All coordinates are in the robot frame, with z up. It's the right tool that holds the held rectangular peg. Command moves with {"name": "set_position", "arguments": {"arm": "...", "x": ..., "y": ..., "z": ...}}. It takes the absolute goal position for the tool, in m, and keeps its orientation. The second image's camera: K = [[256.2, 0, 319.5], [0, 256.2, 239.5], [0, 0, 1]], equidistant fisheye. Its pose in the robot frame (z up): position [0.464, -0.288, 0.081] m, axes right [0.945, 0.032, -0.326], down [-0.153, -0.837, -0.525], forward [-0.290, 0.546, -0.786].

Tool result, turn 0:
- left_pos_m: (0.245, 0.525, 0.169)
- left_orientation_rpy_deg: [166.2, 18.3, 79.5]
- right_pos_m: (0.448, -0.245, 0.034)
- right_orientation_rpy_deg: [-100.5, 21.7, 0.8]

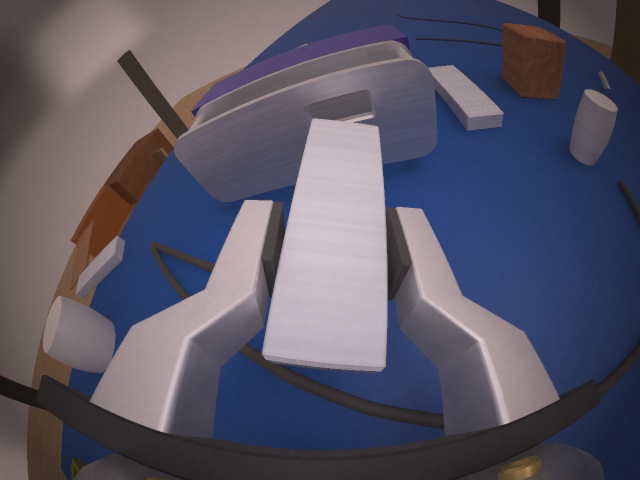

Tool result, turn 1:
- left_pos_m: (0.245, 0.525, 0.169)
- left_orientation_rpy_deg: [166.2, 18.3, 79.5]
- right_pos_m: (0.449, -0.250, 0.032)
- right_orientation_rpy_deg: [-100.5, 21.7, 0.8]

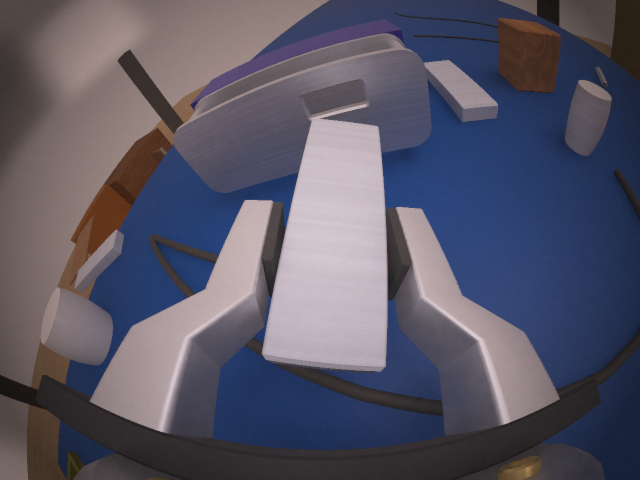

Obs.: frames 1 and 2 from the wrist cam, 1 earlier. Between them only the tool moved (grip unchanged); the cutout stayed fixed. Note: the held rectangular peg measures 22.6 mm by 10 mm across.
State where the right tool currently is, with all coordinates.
(0.449, -0.250, 0.032)
